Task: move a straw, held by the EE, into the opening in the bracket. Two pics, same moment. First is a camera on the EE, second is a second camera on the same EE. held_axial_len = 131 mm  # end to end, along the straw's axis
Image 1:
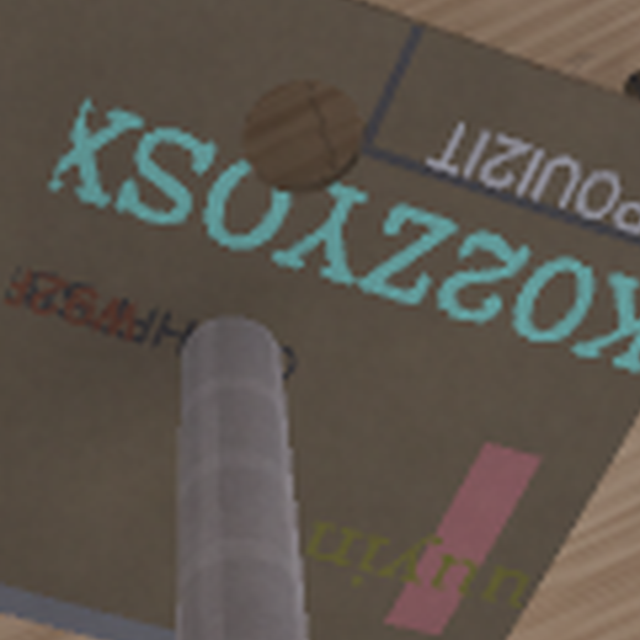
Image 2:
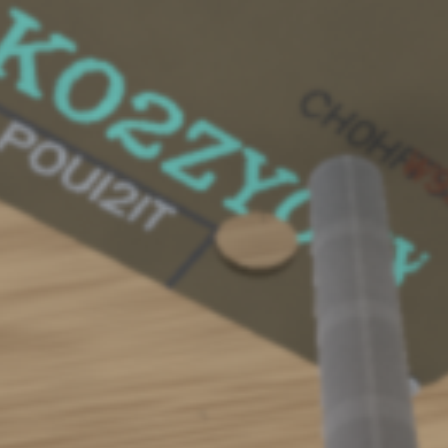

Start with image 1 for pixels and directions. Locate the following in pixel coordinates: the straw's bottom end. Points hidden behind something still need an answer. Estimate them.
(230, 360)
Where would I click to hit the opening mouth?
(303, 138)
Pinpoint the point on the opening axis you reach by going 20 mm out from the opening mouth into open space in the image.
(330, 219)
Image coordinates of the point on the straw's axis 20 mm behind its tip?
(234, 454)
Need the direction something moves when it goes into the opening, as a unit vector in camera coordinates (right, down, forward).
[-0.08, -0.30, 0.95]
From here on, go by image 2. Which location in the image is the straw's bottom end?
(345, 184)
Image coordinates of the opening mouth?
(256, 245)
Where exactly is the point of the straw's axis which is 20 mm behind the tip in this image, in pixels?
(355, 282)
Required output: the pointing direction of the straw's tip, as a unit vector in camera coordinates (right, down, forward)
[-0.11, -0.62, 0.78]
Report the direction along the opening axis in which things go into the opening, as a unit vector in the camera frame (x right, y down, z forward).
[-0.06, -0.56, 0.83]
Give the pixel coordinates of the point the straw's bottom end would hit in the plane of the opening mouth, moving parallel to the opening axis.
(345, 148)
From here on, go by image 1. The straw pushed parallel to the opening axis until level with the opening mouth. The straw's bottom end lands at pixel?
(223, 319)
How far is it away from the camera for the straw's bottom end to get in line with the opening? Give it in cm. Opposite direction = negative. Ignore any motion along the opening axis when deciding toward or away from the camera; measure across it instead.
-1.97
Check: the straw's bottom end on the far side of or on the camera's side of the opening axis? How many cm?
1.97 cm to the far side
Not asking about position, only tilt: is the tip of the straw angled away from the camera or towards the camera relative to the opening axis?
Away
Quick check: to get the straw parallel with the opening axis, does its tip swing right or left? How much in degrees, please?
3° left
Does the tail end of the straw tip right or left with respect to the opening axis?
Left
